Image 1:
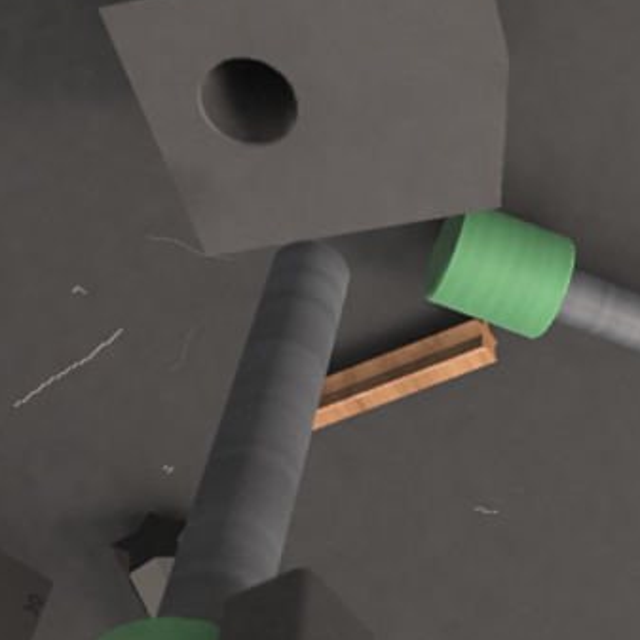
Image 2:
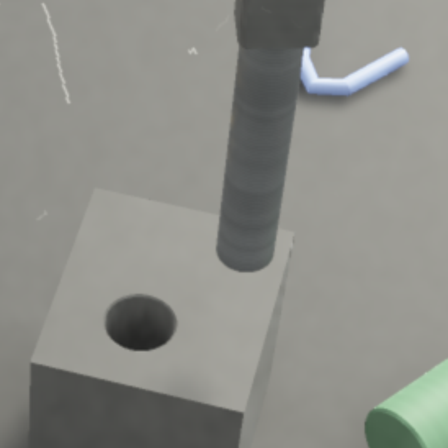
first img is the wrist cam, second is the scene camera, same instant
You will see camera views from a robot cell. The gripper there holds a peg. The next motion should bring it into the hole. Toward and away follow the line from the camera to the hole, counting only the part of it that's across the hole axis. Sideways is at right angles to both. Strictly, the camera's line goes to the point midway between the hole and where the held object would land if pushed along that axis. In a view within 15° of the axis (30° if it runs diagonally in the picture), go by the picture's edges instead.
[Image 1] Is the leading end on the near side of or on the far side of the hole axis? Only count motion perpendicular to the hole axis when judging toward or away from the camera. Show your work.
Image 1: leading end at [311, 269], hole at [248, 103]
Image 2: leading end at [244, 253], hole at [140, 322]
Let g be the gap along the axis, d the offset away from image 1's camera, and s the offset to the right in image 1
s ≈ 12.1 mm
In image 1 it looks 14.3 mm out along the axis: 0.51 g + 0.86 d - 0.07 s = 14.3
In image 2 it looks 11.6 mm out along the axis: 0.64 g - 0.53 d + 0.56 s = 11.6
Solving: g = 14.8 mm, d = 8.8 mm
=> far side
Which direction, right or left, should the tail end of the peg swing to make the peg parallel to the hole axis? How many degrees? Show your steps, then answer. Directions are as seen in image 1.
Leading end at [311, 269]
30 mm back along its center line: [258, 452]
If it were straight, that would be at [266, 453]
The difference has a component of 7.1 px left
At about 10.68 px/mm, that's 7.1 / 10.68 = 0.7 mm
Its tail end leans asin(0.7 / 30) = 1° that way, so its leading end points right
=> right, 1 deg
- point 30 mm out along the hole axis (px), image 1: [192, 252]
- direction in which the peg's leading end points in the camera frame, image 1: [0.06, -0.66, 0.75]
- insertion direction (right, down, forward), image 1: [0.04, -0.66, 0.75]
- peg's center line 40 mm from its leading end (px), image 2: [270, 59]
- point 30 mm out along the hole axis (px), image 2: [151, 189]
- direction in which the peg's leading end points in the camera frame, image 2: [-0.01, 0.59, 0.81]
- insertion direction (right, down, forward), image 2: [-0.02, 0.61, 0.79]
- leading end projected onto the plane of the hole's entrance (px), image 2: [235, 316]
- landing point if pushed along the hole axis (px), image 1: [329, 197]
